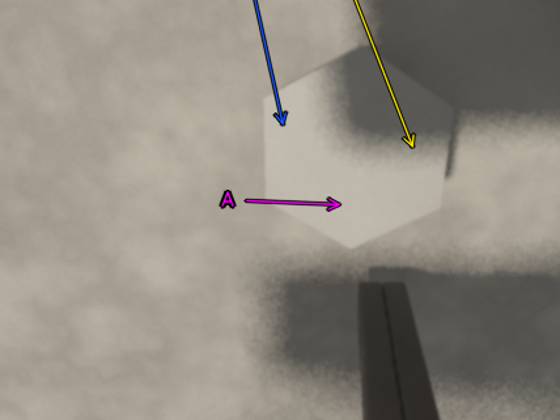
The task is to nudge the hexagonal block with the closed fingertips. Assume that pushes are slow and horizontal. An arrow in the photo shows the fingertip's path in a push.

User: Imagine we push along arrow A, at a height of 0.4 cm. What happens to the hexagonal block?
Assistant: It slides, and turns counterclockwise by about 20° (seen from above).

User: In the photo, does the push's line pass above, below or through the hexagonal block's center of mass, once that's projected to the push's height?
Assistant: Below it

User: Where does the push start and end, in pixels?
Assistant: From (246, 200) to (339, 204)
